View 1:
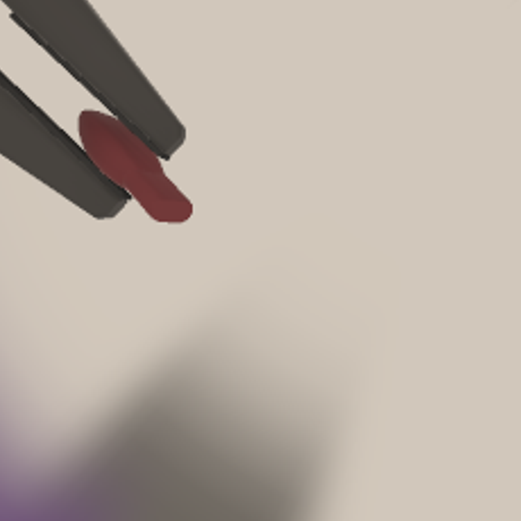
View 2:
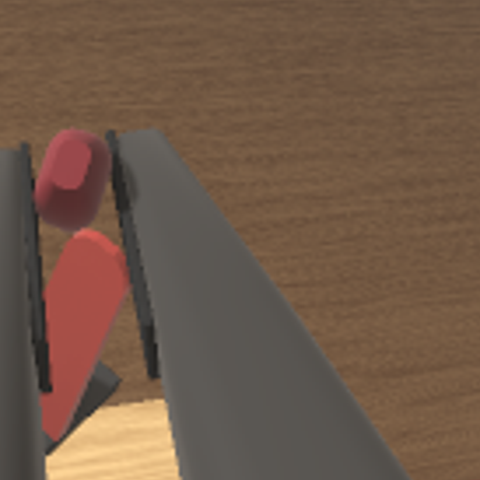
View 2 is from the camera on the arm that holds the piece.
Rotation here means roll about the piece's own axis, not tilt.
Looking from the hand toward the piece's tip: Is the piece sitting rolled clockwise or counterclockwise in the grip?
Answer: Clockwise
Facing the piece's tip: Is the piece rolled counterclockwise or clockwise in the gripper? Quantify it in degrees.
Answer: 25° counterclockwise
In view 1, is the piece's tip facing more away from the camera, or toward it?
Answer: Toward
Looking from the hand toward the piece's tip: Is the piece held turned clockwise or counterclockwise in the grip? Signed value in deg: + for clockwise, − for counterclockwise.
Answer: 25
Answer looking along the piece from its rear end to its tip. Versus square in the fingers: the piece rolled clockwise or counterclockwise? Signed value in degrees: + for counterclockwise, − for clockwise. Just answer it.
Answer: -25
